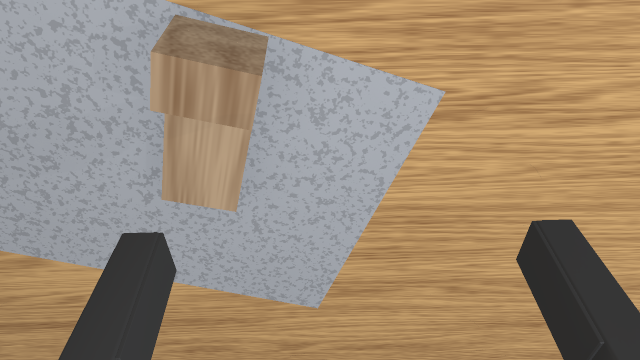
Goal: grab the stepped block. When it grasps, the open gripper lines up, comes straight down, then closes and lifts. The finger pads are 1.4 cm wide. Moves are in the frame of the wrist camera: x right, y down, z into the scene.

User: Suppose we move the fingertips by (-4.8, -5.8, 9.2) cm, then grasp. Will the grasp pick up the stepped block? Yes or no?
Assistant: Yes

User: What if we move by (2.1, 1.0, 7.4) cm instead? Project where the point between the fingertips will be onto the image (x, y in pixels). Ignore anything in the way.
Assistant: (385, 243)

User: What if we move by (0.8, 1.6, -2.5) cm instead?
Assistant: (398, 346)

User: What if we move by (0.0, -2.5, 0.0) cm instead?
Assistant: (347, 146)

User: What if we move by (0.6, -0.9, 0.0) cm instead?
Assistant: (372, 212)
